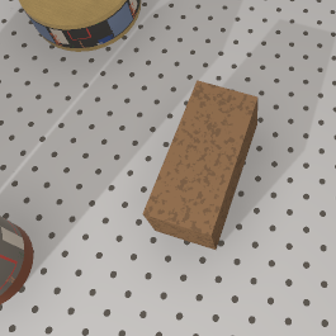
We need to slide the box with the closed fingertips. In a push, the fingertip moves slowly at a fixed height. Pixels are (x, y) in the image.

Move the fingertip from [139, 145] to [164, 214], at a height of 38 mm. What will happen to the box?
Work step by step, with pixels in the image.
In the image, it goes mostly down.
The center of mass is at [206, 164]. Projected to the push's height, it's at [204, 155].
The push's line passes left of the center of mass.
Pushing down, left of the center of mass, turns it counterclockwise.
Answer: It slides, and turns counterclockwise by about 20° (seen from above).
